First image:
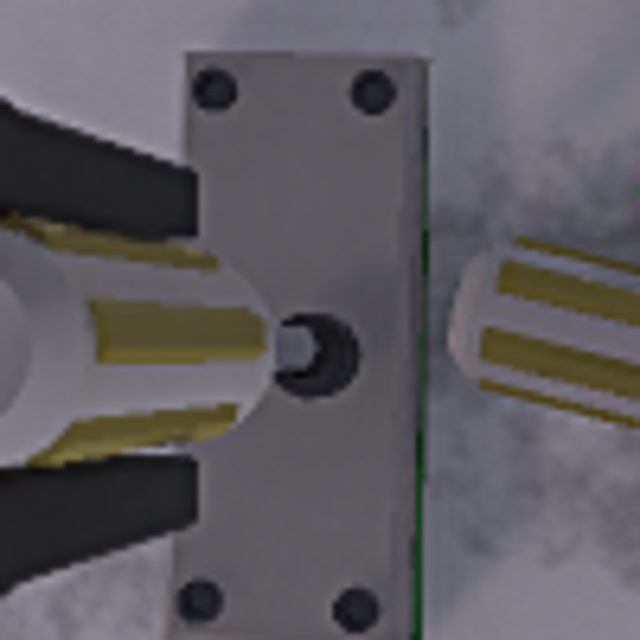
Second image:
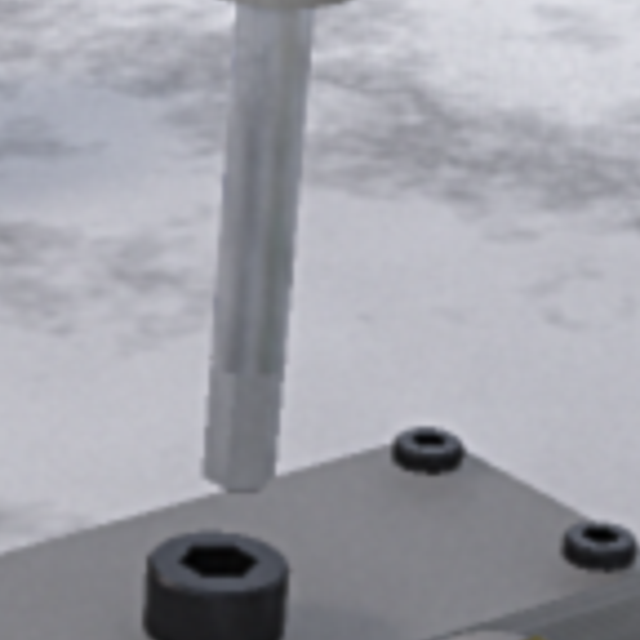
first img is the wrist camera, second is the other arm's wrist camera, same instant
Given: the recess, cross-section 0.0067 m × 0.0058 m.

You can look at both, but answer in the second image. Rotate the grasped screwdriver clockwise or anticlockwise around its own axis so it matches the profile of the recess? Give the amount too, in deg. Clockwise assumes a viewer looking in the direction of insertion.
Hard to tell from this view: probably between 6° clockwise and 22° anticlockwise. A closer look or another angle would help.
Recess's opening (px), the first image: [307, 355]
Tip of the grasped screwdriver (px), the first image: [296, 347]
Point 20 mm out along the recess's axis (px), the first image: [265, 356]
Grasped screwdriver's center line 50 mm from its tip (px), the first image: [166, 347]
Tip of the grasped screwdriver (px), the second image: [238, 478]
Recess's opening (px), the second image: [218, 561]
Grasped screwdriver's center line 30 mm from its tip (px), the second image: [267, 113]
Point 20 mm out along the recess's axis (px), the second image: [236, 326]
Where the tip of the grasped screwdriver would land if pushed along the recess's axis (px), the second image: [232, 559]
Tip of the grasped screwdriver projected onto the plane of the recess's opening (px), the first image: [310, 347]
